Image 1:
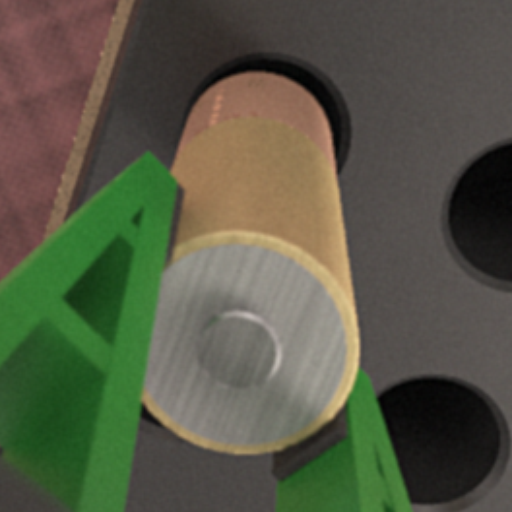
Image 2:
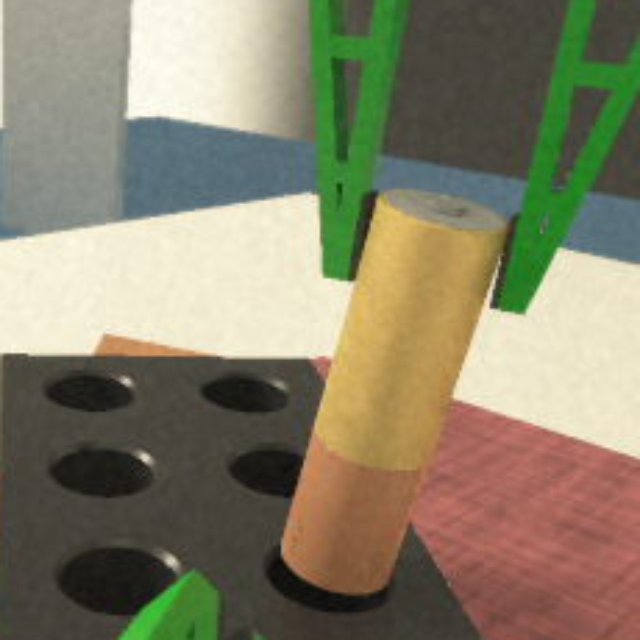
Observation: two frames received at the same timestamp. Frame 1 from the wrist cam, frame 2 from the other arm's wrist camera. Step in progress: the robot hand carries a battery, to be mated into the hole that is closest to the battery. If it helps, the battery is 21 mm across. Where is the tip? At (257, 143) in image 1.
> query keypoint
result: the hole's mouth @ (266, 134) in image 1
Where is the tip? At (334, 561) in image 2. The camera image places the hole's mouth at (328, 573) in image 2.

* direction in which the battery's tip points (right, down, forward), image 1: [0.14, -0.17, 0.98]
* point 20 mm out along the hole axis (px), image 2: (344, 483)
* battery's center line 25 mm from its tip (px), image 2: (369, 449)
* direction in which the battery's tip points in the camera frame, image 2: [-0.15, 0.87, 0.47]
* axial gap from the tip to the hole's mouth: 2.1 mm
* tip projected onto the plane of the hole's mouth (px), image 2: (332, 570)
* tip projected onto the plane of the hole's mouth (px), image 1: (256, 138)

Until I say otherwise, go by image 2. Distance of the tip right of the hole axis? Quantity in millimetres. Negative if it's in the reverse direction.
0.7

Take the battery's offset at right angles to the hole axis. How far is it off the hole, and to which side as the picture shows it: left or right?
0.7 mm to the right

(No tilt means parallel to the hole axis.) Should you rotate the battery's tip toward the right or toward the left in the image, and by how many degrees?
Toward the right, 6°

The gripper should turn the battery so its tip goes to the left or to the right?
So the tip goes to the right.

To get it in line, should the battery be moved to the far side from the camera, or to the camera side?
To the camera side, 1.4 mm.
